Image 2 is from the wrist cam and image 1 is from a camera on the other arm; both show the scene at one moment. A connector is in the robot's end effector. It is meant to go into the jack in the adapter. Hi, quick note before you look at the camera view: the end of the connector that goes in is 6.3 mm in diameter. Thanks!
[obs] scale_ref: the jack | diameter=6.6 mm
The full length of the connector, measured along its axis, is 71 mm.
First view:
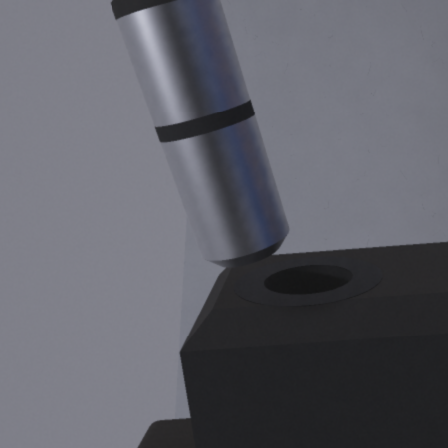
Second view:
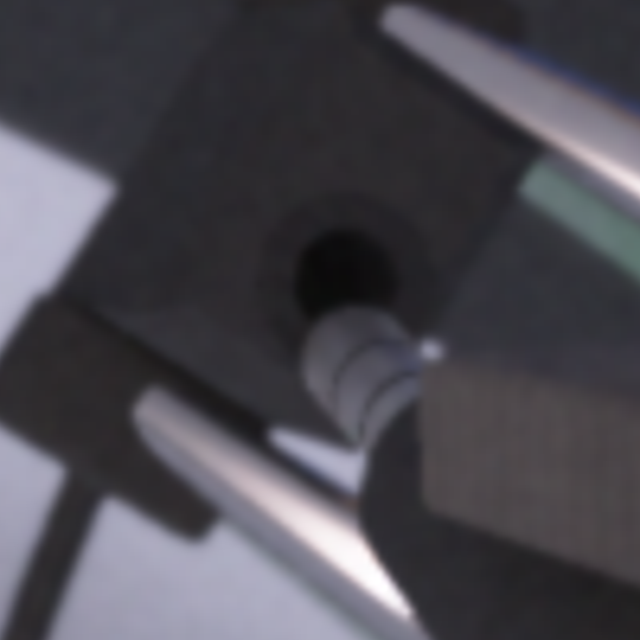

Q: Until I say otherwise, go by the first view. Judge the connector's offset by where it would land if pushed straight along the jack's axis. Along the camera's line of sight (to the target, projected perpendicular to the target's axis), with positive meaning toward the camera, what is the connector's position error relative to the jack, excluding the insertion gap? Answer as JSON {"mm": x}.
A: {"mm": 1.6}

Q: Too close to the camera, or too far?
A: Too close.

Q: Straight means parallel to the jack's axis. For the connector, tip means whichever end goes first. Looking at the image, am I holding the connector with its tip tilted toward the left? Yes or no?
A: No

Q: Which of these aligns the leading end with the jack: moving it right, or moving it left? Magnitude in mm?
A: 4.0 mm right

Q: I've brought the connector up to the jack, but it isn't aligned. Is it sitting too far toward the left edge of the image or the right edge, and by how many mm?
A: The left edge, 4.0 mm

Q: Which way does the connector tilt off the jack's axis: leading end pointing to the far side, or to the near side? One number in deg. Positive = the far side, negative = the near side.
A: +1.6
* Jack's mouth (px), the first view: (308, 279)
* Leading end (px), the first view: (249, 254)
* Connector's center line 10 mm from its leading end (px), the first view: (202, 112)
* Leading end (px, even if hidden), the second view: (351, 355)
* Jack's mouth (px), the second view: (345, 281)
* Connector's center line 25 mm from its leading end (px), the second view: (454, 469)
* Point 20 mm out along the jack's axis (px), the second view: (446, 295)
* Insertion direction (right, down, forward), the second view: [-0.35, -0.01, 0.94]
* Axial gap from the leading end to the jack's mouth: 2.8 mm
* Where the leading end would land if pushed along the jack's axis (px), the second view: (338, 352)
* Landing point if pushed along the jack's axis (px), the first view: (254, 292)
